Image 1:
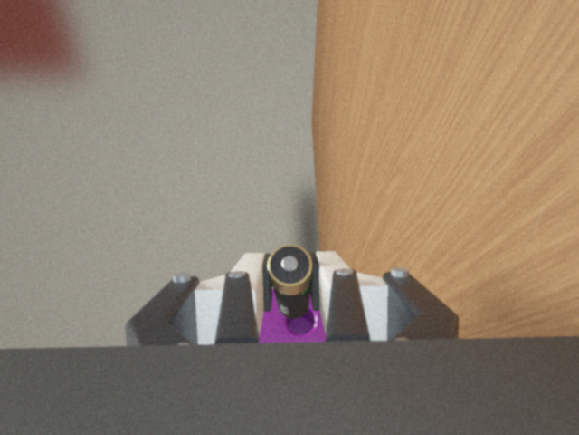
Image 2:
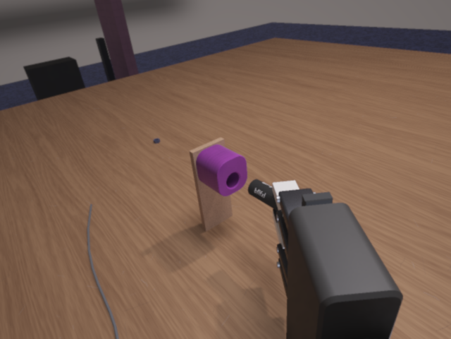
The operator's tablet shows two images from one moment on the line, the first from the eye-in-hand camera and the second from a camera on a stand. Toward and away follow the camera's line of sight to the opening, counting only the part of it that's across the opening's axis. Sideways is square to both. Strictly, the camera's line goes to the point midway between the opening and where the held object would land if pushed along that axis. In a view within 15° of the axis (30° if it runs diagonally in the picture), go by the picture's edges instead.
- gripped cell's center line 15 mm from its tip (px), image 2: (266, 194)
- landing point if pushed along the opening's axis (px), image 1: (293, 314)
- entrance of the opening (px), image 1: (300, 319)
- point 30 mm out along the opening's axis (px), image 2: (256, 194)
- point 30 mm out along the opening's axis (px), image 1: (301, 304)
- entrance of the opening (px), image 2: (233, 180)
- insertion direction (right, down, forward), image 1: [0.02, 0.47, 0.88]
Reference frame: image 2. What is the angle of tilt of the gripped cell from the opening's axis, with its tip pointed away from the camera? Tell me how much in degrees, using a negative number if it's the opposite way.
+1
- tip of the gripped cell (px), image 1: (293, 302)
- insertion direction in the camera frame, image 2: [-0.61, -0.36, 0.70]
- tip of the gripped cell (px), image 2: (253, 186)
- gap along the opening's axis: 23.9 mm
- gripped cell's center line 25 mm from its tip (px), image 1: (291, 286)
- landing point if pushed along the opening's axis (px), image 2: (235, 176)
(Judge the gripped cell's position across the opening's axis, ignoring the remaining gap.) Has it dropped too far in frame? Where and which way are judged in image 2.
No
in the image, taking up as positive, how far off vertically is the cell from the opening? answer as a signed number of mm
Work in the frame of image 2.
+4.1 mm
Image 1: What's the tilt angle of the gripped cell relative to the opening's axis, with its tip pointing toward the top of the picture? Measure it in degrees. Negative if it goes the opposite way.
0
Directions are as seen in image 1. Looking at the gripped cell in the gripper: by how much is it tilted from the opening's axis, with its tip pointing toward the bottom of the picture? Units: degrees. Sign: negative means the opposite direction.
0
